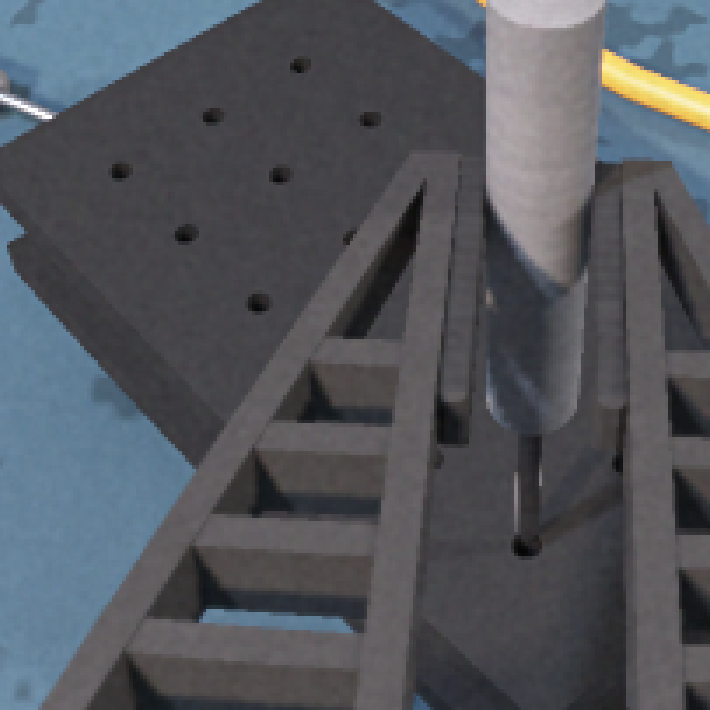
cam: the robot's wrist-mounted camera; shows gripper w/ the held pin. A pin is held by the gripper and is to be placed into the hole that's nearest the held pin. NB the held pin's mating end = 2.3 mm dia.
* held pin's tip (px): (526, 544)
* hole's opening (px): (526, 545)
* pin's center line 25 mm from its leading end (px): (532, 396)
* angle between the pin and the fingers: 81°
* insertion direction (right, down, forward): [-0.01, 0.71, 0.71]

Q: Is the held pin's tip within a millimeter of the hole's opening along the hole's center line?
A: yes
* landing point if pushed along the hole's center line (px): (526, 545)

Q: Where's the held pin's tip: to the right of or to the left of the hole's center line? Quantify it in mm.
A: 0.0 mm
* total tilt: 0°
